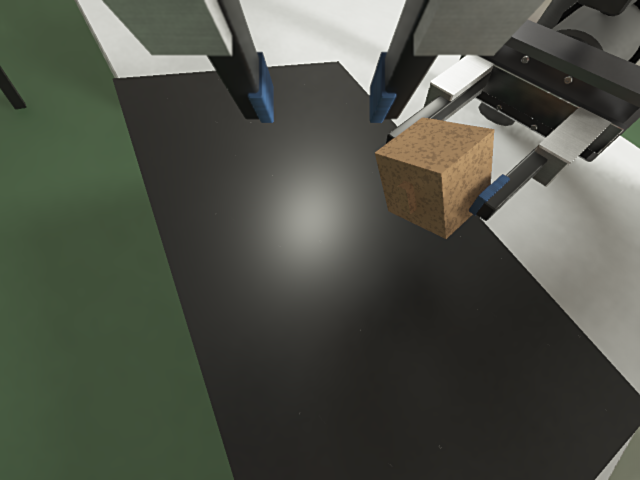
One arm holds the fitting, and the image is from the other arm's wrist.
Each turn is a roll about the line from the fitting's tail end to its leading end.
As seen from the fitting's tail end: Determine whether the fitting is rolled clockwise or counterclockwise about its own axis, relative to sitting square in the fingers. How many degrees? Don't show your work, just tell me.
24 degrees clockwise
